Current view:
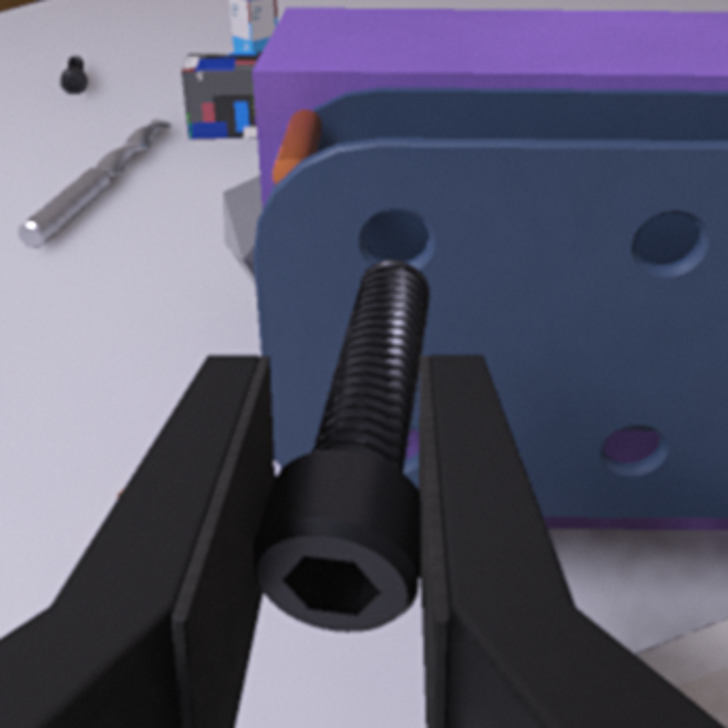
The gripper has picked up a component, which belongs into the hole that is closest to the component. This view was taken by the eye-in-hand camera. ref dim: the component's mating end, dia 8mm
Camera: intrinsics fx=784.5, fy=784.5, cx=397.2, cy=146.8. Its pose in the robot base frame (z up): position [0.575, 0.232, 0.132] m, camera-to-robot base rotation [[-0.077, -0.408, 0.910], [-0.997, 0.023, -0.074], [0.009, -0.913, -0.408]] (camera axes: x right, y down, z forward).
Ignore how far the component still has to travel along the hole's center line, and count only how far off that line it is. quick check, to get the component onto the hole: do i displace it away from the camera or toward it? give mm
away from the camera, 5.3 mm
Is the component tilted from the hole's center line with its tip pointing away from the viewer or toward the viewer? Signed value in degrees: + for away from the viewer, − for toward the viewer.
-3.8
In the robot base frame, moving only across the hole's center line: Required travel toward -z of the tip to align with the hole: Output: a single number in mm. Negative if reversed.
5.3
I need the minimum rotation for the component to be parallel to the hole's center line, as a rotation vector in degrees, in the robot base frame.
[0, 4, 7]
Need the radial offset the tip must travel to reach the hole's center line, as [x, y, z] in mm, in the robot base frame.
[0.0, -0.2, -5.3]
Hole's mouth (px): (397, 242)
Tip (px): (395, 288)
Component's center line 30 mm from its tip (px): (342, 535)
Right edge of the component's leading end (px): (430, 291)
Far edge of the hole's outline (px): (396, 269)
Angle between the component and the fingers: 15.9 degrees
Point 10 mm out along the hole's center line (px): (396, 284)
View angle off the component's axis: 38.7 degrees
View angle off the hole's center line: 31.0 degrees
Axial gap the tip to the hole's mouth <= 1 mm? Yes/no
No
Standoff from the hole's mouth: 18.5 mm
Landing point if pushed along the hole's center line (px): (396, 206)
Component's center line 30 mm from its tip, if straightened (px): (393, 520)
